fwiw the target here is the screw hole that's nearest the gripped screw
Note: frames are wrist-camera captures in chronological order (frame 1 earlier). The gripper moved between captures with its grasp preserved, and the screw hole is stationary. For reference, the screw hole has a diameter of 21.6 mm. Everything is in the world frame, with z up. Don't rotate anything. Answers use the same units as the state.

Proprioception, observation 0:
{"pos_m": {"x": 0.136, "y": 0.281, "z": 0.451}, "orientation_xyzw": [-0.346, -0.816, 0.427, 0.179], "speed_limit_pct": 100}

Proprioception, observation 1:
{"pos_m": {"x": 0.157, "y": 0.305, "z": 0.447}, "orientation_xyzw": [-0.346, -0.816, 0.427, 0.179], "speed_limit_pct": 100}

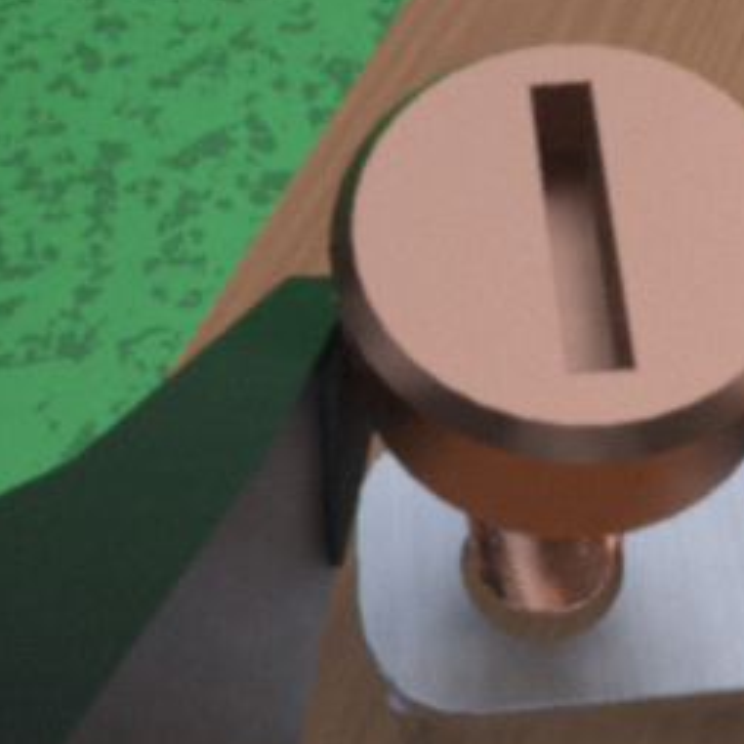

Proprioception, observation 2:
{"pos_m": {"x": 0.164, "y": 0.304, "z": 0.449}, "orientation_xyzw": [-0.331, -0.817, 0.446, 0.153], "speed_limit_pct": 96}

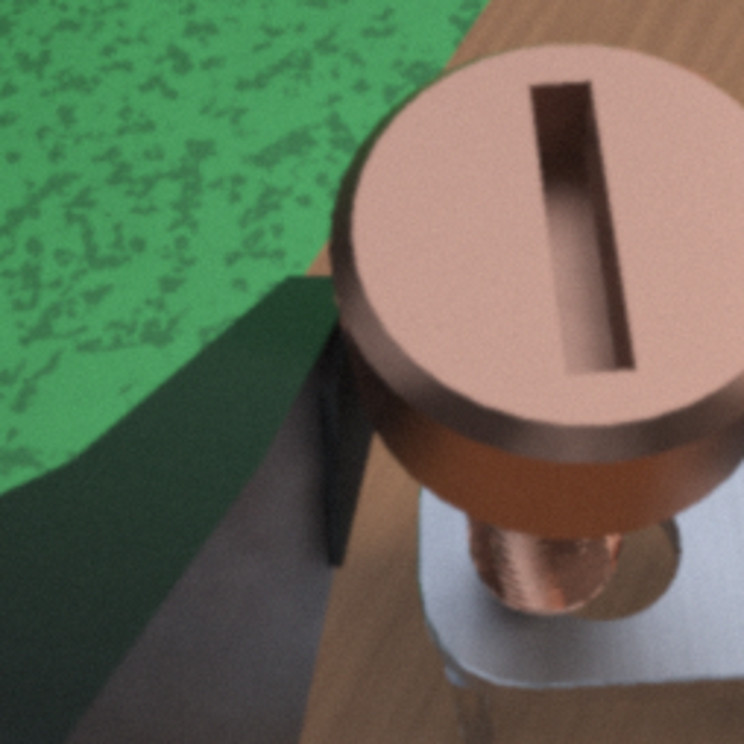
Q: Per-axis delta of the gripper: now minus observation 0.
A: {"x": 0.028, "y": 0.023, "z": -0.002}
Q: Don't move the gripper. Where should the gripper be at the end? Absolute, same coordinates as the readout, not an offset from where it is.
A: {"x": 0.164, "y": 0.304, "z": 0.449}
